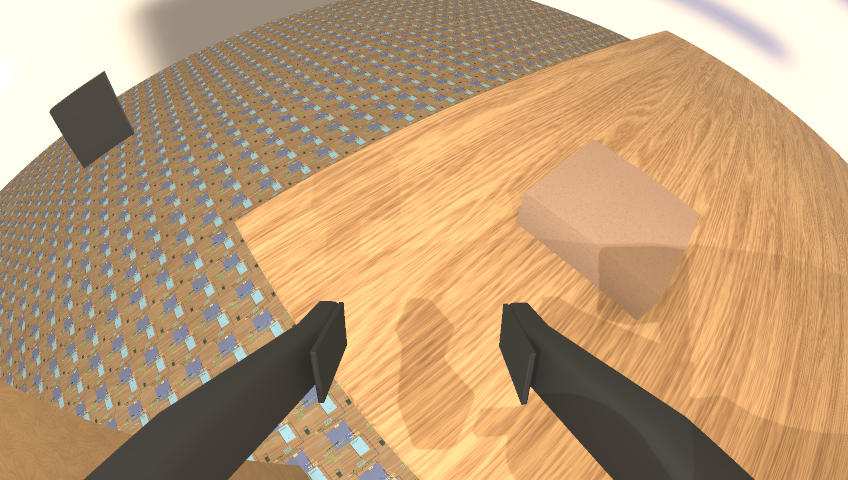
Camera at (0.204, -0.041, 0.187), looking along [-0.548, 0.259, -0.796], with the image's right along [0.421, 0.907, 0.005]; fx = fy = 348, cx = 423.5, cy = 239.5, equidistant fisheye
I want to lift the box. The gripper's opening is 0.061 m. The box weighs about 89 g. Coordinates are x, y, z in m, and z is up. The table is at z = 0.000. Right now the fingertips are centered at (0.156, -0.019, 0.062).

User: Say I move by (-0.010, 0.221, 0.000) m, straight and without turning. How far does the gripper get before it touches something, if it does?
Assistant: All the way
